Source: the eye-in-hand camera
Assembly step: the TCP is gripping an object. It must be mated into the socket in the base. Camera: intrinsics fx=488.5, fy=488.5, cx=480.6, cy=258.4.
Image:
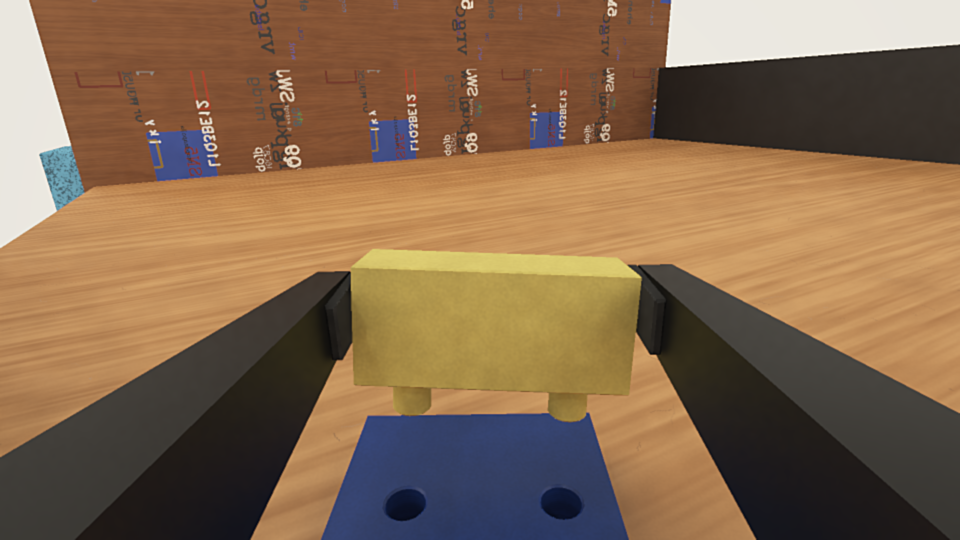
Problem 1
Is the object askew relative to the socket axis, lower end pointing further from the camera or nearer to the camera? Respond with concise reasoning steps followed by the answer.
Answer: Lower end at (489, 410)
30 mm back along its center line: (494, 285)
If it were straight, that would be at (486, 290)
The difference has a component of 5.8 px further from the camera
At about 1.75 px/mm, that's 5.8 / 1.75 = 3.3 mm
Its rear end leans asin(3.3 / 30) = 6° that way, so its lower end points nearer to the camera
So: Nearer

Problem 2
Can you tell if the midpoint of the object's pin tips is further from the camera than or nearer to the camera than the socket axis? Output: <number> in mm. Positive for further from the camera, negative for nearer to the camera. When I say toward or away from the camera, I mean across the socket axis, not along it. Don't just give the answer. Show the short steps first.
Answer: Lower end at (489, 410), socket at (483, 501)
Gap along the axis ≈ 19.1 mm
Pushed straight in, it lands at (491, 476)
Its miss has a component of 24.8 px further from the camera
Scale that way ≈ 3.24 px/mm
Offset = 24.8 / 3.24 = 7.7 mm
So: 7.7

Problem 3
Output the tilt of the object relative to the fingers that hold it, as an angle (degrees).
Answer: 97°

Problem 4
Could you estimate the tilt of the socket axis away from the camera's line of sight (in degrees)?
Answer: 45°

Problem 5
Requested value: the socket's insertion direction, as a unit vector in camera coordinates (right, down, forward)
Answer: [0.03, 0.95, 0.32]

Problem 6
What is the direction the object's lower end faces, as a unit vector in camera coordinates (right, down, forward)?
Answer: [-0.03, 0.98, 0.21]

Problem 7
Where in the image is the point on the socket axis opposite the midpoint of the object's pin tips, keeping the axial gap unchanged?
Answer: (480, 432)
